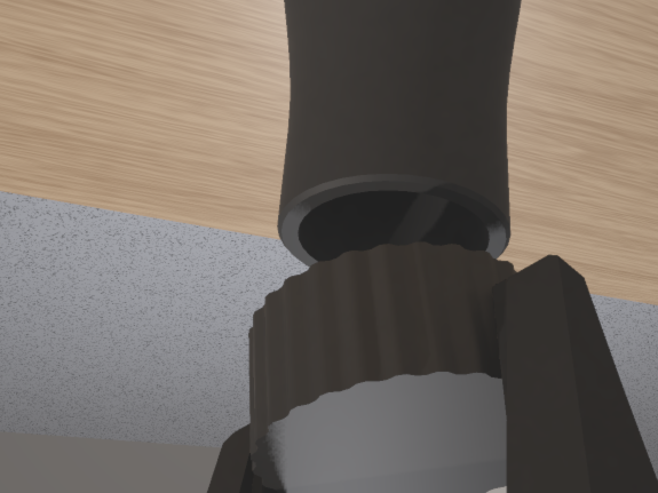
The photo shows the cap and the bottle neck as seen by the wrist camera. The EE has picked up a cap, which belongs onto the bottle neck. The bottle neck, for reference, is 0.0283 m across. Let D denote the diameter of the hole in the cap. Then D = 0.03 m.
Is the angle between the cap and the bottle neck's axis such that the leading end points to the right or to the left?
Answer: left
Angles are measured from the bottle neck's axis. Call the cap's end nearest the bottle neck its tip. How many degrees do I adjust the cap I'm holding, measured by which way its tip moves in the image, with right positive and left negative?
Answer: 8°
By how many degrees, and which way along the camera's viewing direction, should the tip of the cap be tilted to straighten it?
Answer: 9° toward the camera
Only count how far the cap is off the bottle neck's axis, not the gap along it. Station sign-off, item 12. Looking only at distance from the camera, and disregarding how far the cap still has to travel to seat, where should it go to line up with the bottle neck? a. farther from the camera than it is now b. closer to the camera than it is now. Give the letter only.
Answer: b
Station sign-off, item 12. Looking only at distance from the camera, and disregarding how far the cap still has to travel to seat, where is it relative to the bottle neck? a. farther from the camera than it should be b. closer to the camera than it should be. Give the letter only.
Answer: a
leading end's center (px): (395, 329)
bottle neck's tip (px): (393, 239)
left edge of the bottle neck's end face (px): (282, 235)
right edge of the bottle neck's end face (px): (505, 243)
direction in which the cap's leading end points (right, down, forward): [-0.11, -0.76, 0.64]
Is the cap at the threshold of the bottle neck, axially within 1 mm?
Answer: no
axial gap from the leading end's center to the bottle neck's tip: 11.3 mm
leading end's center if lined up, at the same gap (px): (390, 326)
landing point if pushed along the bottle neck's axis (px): (398, 243)
